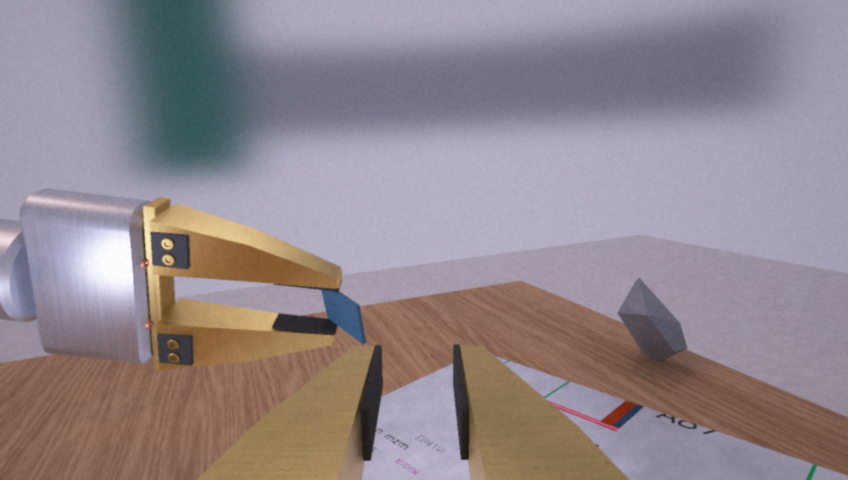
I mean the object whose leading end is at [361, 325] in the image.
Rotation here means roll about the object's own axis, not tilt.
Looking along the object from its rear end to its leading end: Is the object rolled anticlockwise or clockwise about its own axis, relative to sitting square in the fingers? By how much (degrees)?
15° clockwise
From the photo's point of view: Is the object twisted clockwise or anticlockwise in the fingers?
anticlockwise
